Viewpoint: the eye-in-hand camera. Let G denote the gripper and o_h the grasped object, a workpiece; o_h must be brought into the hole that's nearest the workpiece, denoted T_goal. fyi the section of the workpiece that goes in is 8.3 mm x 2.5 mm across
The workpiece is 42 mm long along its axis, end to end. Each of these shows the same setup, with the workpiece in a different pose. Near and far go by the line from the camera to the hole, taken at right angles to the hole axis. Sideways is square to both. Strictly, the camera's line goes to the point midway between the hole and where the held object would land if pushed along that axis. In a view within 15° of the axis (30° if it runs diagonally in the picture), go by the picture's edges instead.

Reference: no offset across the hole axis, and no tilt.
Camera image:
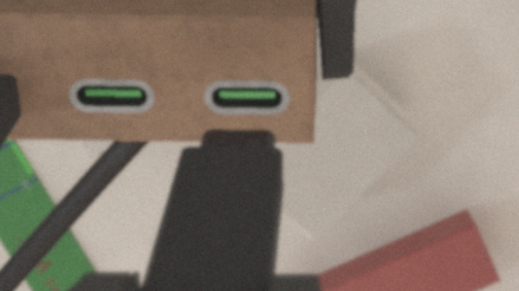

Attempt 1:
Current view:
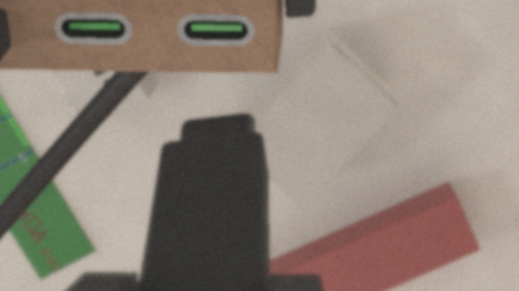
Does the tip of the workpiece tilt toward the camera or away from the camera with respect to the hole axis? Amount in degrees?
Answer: Toward, 2°

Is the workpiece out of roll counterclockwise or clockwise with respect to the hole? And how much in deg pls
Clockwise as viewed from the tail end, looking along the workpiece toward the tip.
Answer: Counterclockwise, 7°
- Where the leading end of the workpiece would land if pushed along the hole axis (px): (239, 35)

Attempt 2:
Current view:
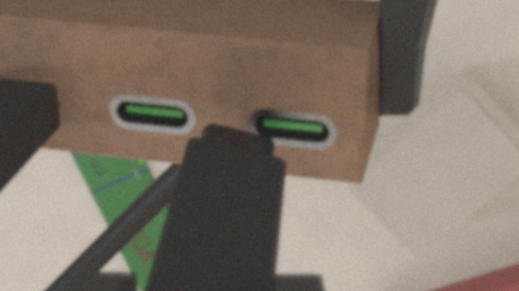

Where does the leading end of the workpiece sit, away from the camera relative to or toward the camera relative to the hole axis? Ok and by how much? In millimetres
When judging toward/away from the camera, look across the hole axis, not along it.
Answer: Away, 3 mm

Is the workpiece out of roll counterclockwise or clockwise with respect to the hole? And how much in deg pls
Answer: Clockwise, 14°
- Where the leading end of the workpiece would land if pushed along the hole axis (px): (243, 130)

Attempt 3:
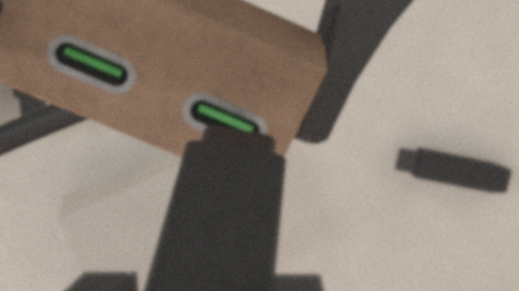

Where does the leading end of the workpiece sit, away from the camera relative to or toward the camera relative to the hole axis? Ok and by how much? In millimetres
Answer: 0 mm

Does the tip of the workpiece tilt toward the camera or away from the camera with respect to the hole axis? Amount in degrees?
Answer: Toward, 7°

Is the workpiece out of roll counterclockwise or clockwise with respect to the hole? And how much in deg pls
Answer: Counterclockwise, 15°
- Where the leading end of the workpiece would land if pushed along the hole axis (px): (241, 125)
